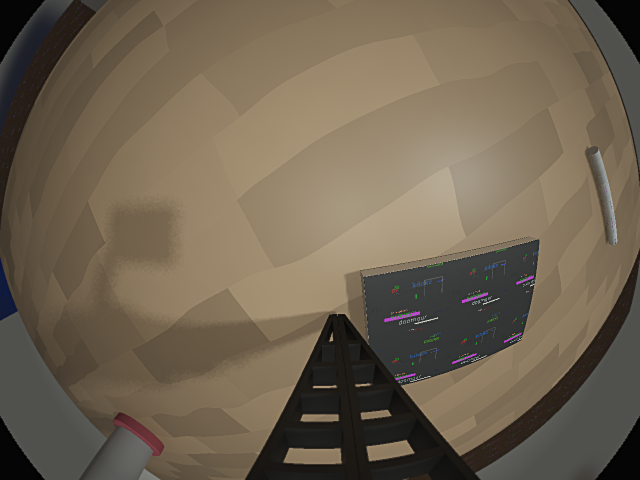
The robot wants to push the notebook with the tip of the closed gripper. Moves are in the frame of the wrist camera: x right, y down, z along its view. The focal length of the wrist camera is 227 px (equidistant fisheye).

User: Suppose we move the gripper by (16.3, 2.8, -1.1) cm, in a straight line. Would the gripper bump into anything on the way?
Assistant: Yes
